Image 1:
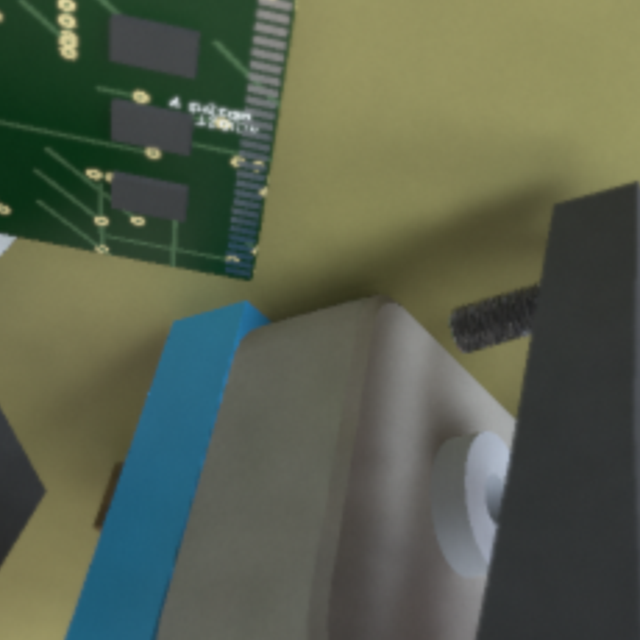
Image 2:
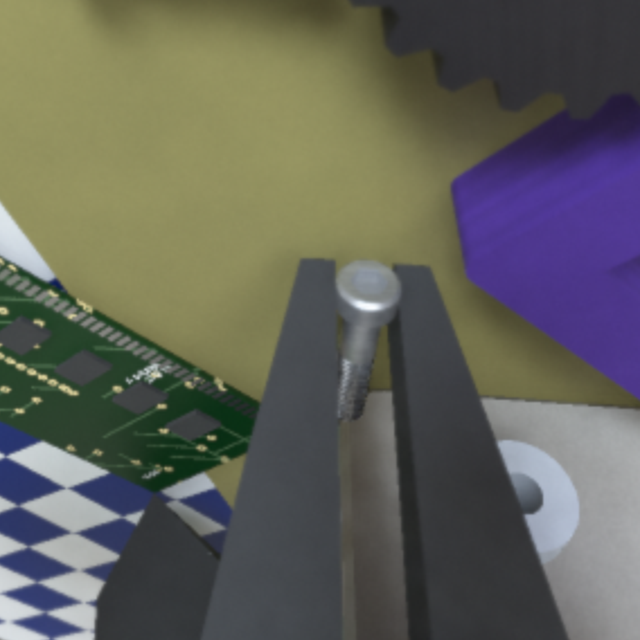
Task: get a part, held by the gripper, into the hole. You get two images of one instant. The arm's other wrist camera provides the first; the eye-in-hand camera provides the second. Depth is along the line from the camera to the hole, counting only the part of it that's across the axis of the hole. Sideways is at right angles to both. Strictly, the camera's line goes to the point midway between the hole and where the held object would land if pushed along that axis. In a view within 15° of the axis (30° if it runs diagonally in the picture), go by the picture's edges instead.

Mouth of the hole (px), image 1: (496, 499)
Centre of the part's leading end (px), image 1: (459, 331)
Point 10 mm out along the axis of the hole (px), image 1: (560, 488)
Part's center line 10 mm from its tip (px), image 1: (530, 309)
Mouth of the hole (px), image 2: (522, 493)
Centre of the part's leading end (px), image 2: (346, 406)
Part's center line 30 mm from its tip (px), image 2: (367, 288)
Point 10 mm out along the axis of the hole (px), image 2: (537, 465)
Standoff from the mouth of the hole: 10 mm
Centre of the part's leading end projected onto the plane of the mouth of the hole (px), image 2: (340, 436)
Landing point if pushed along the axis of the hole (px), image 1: (393, 347)

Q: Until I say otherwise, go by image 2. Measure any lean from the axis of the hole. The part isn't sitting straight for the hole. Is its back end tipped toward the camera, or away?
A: Away

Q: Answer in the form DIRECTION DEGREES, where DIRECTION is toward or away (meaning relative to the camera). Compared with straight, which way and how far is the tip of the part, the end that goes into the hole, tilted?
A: toward 3

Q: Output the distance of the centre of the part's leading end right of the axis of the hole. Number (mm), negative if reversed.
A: -30

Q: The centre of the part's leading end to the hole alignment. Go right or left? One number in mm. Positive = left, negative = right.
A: -30

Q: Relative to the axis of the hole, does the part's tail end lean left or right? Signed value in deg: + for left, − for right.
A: 1
